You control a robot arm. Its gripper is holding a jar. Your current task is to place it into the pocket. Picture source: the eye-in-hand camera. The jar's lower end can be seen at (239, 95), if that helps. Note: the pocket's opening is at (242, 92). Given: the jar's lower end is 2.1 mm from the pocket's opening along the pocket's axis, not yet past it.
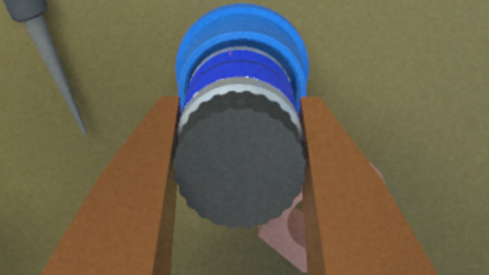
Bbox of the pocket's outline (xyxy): [187, 41, 296, 139]
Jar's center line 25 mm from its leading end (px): (239, 126)
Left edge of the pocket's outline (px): (187, 92)
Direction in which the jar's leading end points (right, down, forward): [0.03, -0.35, 0.93]
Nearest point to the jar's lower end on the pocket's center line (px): (242, 95)
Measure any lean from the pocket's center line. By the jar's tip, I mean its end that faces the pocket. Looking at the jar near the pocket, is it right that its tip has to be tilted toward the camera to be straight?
Yes
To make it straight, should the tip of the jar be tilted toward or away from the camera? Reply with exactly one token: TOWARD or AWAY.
TOWARD
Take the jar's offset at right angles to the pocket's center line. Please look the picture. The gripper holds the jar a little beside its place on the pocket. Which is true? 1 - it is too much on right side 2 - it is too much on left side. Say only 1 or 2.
2
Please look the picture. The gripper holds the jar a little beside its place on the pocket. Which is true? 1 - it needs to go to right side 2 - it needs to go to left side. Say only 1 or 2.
1
